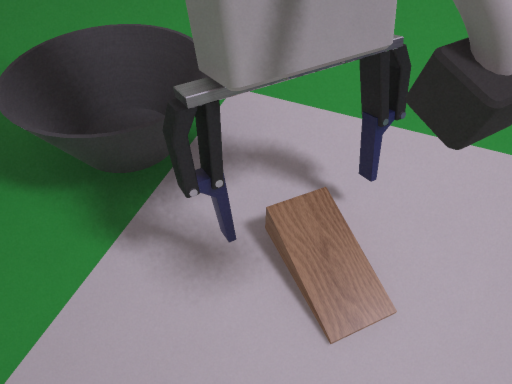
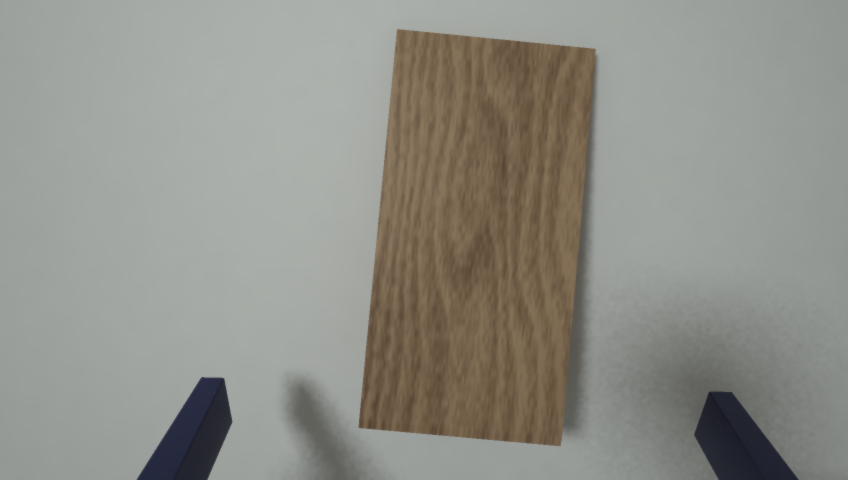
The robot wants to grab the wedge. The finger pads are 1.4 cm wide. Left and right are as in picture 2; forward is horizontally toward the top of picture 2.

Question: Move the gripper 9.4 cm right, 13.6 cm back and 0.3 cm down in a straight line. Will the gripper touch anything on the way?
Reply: Yes
